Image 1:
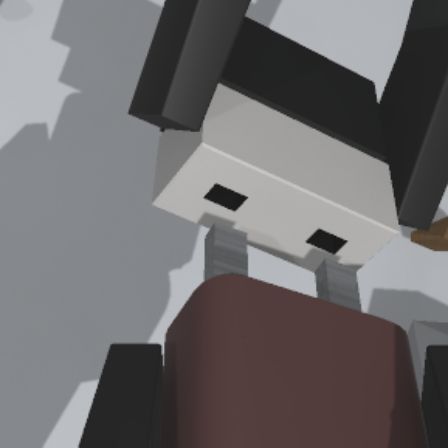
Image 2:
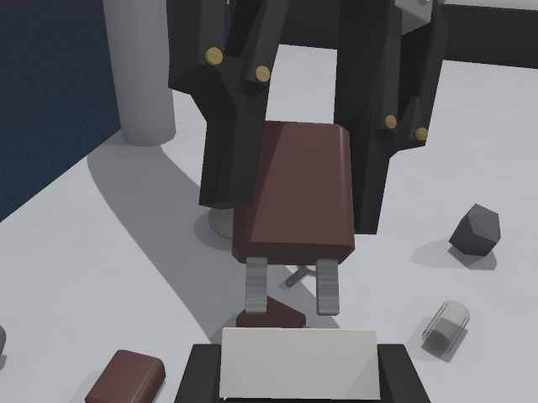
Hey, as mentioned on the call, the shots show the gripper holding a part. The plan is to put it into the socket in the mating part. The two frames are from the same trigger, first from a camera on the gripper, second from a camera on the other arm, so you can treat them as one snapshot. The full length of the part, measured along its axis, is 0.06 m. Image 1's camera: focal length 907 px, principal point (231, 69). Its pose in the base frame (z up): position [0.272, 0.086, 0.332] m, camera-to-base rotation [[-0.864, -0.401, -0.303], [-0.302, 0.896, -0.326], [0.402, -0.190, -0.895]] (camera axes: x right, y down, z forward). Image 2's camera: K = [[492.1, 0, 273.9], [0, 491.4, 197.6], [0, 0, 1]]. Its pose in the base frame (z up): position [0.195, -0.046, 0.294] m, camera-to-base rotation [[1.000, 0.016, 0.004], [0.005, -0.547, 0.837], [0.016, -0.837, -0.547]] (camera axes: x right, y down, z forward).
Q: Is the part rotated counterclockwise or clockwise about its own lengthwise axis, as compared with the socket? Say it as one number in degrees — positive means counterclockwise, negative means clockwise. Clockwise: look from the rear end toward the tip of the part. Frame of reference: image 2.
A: 6

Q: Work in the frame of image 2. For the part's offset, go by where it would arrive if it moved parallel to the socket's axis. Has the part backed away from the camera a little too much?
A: Yes

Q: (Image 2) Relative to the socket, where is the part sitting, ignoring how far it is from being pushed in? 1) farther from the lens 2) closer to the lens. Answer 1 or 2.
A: 1

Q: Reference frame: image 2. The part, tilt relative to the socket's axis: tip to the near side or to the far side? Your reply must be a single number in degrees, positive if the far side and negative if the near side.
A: 2

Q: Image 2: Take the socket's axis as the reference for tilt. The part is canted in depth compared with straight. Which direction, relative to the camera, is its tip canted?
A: Away from the camera

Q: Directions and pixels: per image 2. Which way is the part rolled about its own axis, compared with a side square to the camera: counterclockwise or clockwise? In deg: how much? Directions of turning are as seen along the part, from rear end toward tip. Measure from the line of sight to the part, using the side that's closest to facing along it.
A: counterclockwise, 7 degrees

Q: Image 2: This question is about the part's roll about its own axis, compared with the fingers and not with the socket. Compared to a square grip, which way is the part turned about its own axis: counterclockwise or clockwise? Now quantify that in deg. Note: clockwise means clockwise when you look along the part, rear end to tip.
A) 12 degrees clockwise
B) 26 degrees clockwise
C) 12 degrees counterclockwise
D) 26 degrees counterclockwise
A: B

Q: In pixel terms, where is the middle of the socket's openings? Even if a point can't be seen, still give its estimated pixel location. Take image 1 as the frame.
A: (277, 220)

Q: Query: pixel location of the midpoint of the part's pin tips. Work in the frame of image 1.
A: (281, 250)

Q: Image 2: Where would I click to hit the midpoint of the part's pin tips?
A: (292, 314)

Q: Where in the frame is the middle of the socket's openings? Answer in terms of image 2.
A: (298, 331)

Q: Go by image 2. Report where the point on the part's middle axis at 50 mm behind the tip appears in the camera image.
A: (291, 162)

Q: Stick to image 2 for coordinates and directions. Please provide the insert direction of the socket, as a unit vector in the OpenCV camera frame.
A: [-0.01, 0.93, -0.37]

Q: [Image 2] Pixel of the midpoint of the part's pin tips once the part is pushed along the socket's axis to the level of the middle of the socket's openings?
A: (292, 332)

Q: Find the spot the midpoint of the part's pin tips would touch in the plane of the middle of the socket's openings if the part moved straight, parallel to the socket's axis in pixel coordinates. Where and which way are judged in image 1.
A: (280, 228)
